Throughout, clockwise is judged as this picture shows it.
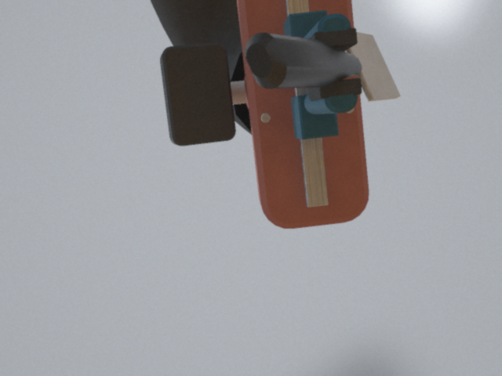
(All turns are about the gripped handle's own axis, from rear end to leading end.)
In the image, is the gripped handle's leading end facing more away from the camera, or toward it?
Toward
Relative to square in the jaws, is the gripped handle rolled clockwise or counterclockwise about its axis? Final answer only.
Counterclockwise
